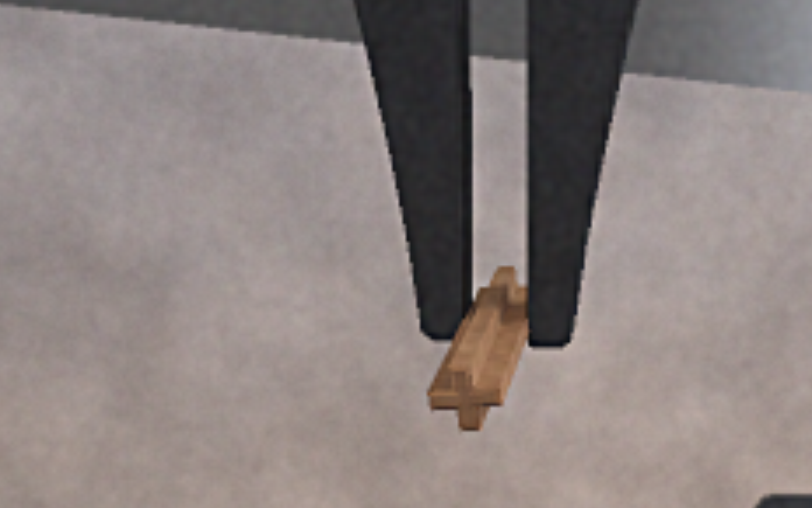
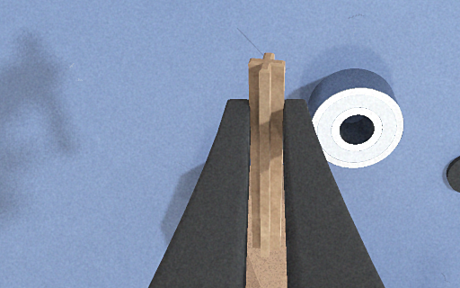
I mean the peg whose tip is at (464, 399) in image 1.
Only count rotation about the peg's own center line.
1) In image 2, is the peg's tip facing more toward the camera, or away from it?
Away

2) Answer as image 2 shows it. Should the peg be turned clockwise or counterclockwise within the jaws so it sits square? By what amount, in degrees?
Counterclockwise, 8 degrees
